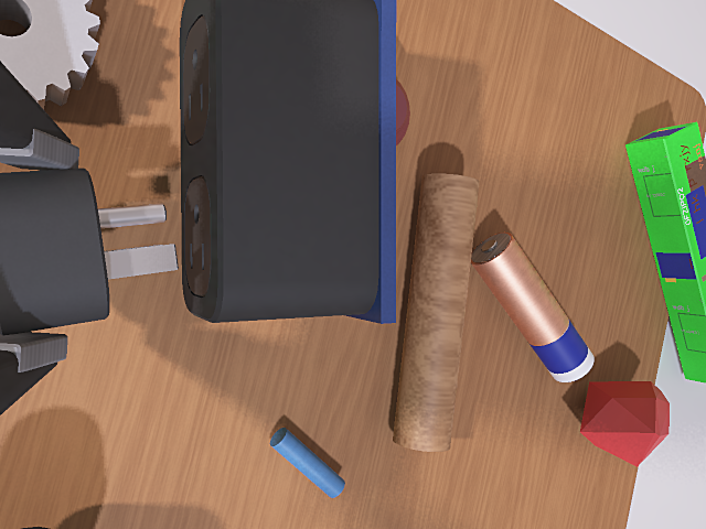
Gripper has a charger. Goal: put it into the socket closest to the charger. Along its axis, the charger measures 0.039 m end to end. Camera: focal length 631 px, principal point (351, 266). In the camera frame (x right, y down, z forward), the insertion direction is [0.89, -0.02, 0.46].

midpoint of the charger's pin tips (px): (168, 236)
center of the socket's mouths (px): (196, 236)
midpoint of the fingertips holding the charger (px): (44, 251)
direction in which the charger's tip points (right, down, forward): [0.87, -0.14, 0.47]
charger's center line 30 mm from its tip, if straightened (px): (32, 235)
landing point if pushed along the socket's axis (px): (200, 236)
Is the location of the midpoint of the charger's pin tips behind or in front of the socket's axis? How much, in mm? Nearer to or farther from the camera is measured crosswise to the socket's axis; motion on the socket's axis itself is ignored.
in front, 4.4 mm
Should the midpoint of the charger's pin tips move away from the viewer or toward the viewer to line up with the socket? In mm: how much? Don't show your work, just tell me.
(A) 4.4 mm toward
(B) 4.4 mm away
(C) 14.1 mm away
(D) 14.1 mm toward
B
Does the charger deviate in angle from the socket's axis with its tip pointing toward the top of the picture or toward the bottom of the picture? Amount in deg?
up, 7 degrees
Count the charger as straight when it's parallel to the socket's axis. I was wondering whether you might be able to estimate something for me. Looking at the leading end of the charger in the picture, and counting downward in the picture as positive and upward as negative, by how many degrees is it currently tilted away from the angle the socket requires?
-7°
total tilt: 7 degrees
